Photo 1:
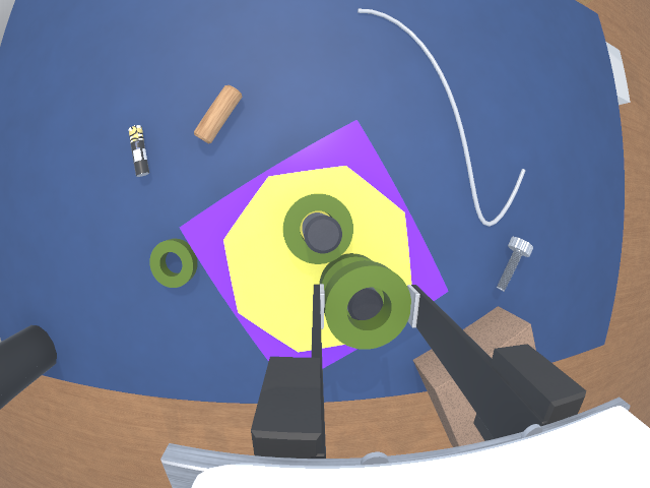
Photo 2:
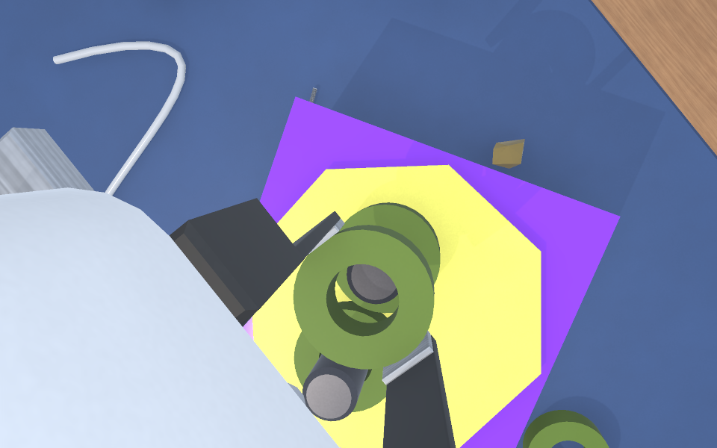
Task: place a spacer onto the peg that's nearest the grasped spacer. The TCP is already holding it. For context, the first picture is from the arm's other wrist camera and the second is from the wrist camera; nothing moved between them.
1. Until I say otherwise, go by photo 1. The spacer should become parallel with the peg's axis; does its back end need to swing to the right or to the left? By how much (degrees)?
0 degrees
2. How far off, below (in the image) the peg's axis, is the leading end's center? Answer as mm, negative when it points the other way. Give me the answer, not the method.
-4.5
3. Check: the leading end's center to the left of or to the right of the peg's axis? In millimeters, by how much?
2.2 mm left
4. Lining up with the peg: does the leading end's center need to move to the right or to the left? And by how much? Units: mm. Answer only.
2.2 mm right
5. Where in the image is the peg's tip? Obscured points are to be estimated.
[366, 307]
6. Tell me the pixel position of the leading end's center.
[363, 300]
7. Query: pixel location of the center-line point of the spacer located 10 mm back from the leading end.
[367, 306]
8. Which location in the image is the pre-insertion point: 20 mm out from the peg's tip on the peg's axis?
[375, 319]
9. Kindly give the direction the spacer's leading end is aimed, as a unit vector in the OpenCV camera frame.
[-0.09, -0.13, 0.99]
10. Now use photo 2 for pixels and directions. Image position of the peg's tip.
[374, 276]
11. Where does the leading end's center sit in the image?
[368, 289]
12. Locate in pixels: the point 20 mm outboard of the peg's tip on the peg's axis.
[367, 289]
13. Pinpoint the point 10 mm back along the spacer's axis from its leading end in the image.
[364, 296]
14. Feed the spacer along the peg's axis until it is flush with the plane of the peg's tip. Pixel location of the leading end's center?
[368, 289]
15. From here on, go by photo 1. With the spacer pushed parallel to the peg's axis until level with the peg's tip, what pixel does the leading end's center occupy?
[363, 300]
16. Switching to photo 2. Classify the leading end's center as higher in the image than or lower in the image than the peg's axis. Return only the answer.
Lower
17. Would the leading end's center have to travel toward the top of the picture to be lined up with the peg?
Yes
